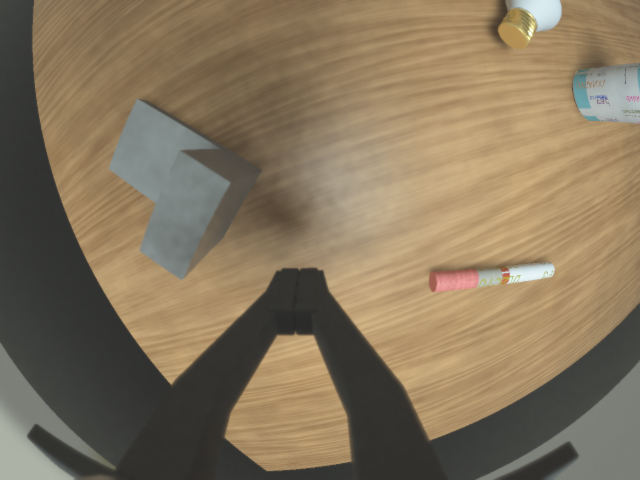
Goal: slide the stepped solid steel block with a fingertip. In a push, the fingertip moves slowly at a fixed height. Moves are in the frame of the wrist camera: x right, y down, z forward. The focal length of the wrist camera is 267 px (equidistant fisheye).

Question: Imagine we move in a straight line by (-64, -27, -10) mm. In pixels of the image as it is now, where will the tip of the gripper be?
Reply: (177, 226)

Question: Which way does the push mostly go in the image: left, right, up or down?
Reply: left

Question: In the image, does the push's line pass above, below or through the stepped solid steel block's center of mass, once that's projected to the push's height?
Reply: Below it

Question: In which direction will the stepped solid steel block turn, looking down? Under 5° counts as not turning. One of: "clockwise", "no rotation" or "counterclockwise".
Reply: clockwise

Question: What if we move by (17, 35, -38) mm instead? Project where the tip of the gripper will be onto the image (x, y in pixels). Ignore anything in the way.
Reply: (337, 378)

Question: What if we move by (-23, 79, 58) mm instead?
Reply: (277, 365)

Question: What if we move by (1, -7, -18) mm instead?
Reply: (299, 268)

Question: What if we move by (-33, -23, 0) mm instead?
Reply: (237, 233)
